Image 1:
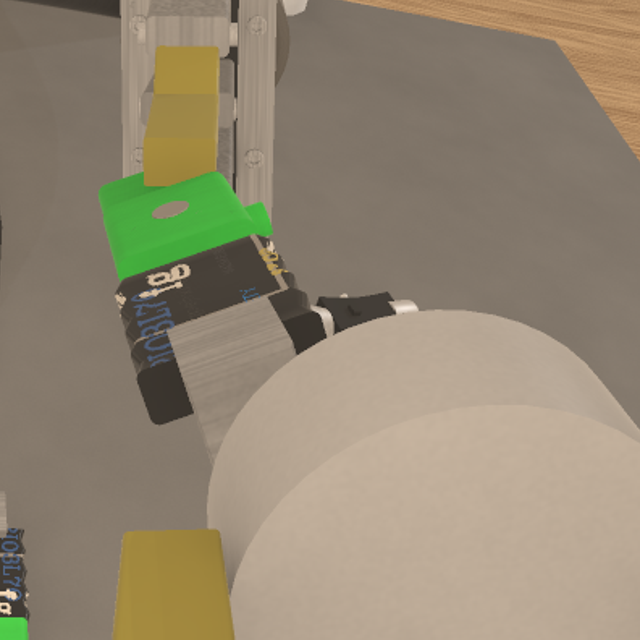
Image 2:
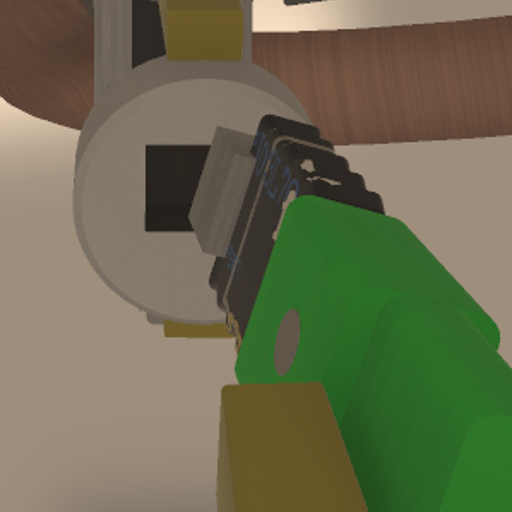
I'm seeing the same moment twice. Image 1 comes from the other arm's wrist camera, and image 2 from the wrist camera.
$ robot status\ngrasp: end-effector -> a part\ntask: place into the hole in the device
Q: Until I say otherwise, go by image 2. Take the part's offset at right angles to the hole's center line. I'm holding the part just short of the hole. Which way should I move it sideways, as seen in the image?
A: Left.
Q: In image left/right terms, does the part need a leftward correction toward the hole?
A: Yes
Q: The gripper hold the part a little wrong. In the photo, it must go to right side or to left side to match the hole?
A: Left side
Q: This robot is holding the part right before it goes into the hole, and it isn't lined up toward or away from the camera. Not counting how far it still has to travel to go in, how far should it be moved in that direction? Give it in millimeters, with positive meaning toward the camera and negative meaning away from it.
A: -8 mm
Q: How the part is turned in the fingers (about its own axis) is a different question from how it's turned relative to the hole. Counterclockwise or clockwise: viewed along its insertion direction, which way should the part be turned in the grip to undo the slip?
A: It should be turned counterclockwise in the grip.
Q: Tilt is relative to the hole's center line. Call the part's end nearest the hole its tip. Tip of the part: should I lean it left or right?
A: Right.
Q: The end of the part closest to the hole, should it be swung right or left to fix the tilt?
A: It should be swung right.
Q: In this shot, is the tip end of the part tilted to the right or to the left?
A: It's tilted to the left.
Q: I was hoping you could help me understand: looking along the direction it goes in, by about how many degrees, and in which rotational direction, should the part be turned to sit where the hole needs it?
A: 17° counterclockwise
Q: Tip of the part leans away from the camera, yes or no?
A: Yes
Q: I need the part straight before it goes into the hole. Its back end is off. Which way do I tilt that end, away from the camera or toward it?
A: Away from the camera.
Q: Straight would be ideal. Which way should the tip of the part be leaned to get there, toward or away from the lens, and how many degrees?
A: Toward the lens, 3°
